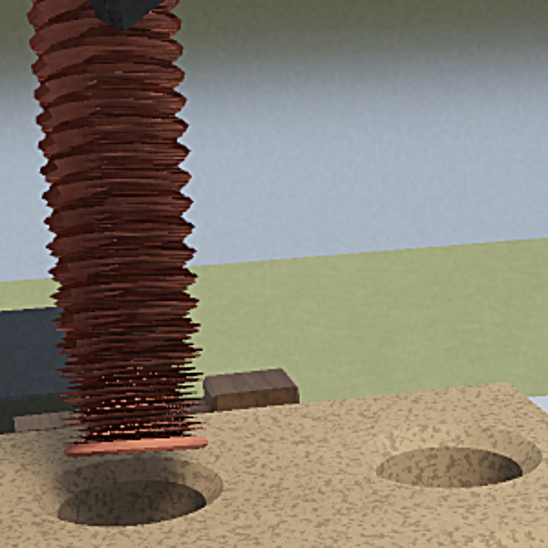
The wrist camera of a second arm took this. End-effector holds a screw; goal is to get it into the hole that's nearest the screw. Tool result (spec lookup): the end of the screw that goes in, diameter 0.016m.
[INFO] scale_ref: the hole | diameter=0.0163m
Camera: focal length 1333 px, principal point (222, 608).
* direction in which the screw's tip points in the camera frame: [0.07, 0.99, 0.12]

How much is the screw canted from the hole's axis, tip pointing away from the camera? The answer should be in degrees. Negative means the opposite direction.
-20
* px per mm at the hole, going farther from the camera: 3.3
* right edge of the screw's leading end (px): (204, 448)

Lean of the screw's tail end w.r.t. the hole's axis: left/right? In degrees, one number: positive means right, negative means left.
1
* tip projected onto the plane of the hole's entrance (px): (139, 489)
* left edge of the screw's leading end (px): (68, 457)
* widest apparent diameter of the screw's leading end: 135 px
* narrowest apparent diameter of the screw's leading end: 2 px
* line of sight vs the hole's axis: 69°
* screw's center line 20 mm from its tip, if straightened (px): (119, 264)
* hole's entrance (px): (130, 490)
